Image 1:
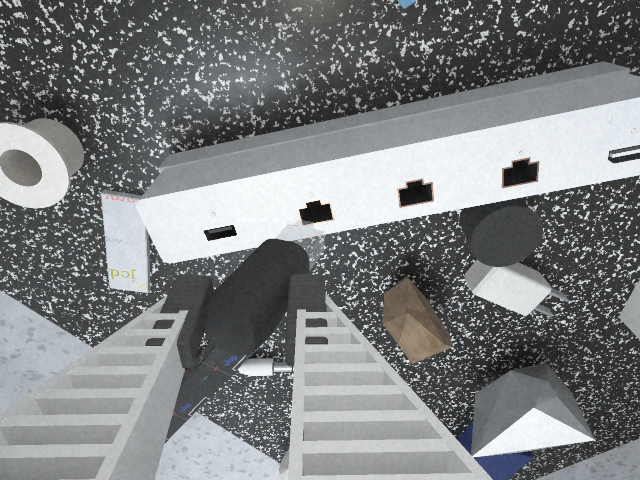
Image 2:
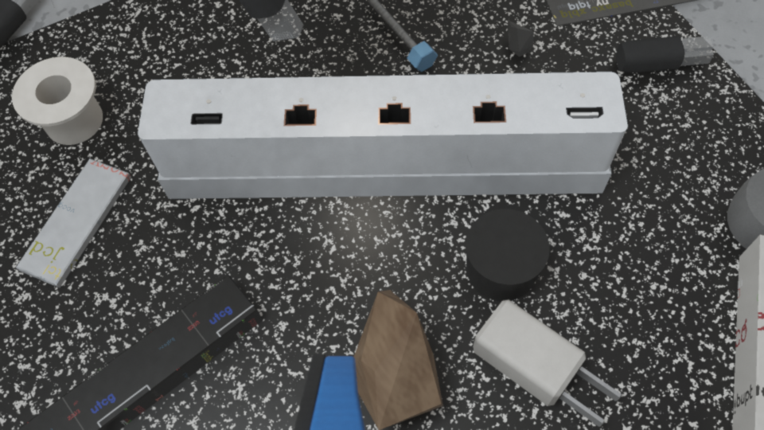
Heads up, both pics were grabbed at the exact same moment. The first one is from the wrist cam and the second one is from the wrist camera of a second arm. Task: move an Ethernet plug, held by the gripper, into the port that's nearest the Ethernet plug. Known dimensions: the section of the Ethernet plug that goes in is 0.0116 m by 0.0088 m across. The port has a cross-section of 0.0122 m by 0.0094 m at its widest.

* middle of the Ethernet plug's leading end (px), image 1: [306, 236]
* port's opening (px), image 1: [316, 214]
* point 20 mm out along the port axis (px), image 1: [316, 241]
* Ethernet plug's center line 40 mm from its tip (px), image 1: [237, 319]
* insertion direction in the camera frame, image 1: [-0.02, -0.52, 0.85]
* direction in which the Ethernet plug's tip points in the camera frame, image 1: [0.35, -0.46, 0.82]
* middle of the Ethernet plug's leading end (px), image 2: [288, 33]
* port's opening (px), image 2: [300, 117]
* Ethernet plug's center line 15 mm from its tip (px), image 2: [269, 4]
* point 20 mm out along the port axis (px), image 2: [294, 88]
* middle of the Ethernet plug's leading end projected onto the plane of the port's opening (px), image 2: [300, 92]
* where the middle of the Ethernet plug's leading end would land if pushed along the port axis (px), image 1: [307, 185]
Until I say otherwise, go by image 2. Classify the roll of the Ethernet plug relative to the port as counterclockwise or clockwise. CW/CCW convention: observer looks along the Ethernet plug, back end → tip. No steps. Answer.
clockwise
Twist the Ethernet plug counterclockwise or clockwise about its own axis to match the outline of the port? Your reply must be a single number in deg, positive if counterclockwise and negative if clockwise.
12.0
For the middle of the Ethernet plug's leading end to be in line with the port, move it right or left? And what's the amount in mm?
left, 2.2 mm
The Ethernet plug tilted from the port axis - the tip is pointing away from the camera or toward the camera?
toward
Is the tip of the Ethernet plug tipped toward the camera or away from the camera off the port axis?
toward
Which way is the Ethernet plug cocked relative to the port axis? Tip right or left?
right
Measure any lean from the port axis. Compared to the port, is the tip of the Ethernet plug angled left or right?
Right.
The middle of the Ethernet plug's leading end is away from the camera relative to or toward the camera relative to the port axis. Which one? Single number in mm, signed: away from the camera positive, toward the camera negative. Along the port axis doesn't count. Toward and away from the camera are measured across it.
12.5
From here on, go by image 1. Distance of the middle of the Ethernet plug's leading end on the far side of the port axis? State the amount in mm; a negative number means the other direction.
-12.3
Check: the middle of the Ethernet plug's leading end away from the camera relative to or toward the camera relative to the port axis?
toward
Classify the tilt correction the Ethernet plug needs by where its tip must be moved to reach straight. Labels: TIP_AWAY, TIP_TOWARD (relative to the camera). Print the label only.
TIP_TOWARD
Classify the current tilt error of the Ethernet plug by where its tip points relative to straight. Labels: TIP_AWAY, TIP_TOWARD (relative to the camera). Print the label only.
TIP_AWAY
